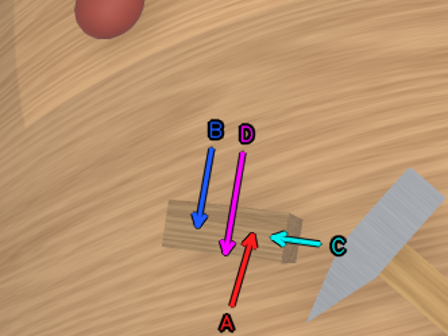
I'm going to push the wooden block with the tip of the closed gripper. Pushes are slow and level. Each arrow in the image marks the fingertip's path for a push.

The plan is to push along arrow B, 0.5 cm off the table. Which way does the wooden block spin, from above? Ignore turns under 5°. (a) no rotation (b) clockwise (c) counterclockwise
c
